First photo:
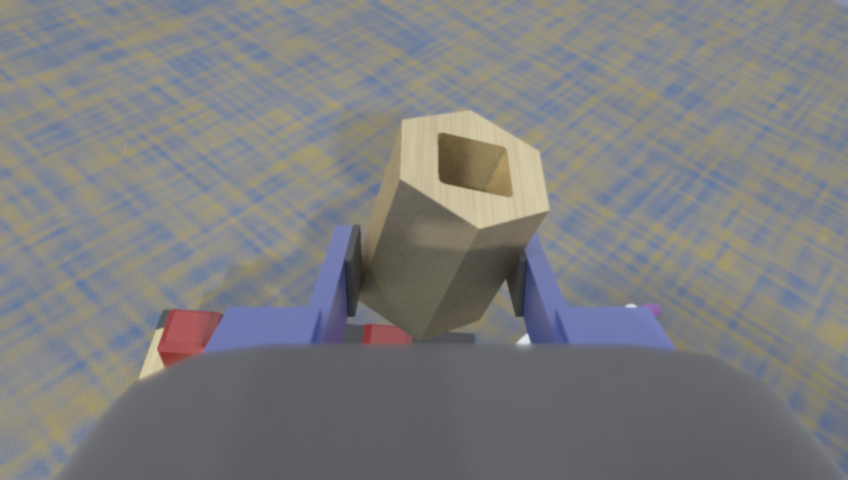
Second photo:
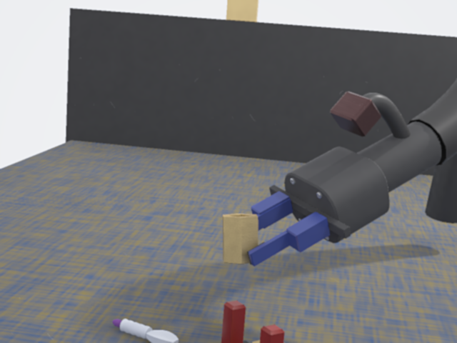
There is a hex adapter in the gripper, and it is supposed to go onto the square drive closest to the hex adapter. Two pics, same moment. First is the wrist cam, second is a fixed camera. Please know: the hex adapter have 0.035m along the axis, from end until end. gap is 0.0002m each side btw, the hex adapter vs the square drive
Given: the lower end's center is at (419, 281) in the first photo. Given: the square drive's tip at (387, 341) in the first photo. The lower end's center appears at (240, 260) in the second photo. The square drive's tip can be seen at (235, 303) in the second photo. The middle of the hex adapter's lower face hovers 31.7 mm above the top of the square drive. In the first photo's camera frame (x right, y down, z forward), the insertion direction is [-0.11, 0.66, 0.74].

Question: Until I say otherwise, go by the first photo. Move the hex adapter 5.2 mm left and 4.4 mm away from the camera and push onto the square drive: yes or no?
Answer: No. Tilt the hex adapter's upper end 10 deg left, pivoting on its lower end. Then make that move, and guide it straight on.
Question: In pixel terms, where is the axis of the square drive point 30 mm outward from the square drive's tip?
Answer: (397, 267)
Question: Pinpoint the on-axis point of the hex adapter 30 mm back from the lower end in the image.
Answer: (465, 182)
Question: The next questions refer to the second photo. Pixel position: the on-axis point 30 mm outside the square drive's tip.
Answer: (238, 265)
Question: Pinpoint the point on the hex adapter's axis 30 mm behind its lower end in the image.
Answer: (240, 221)
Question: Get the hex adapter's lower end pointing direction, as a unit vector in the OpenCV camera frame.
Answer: [0.01, 1.00, 0.05]
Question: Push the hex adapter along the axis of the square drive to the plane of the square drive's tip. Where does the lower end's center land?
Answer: (237, 300)
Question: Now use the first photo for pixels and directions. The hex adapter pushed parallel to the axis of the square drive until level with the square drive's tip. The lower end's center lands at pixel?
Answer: (405, 359)
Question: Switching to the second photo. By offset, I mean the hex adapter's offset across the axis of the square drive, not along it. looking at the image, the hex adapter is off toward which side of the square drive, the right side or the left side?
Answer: the right side
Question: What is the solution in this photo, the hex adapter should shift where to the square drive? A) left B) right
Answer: A
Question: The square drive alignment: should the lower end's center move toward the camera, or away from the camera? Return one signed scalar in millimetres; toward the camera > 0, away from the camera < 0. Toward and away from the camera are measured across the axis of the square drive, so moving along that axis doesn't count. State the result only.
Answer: 6.7
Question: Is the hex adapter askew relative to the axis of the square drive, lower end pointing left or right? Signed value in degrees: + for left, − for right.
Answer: -5
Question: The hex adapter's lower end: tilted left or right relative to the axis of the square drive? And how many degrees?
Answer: Right, 5 deg
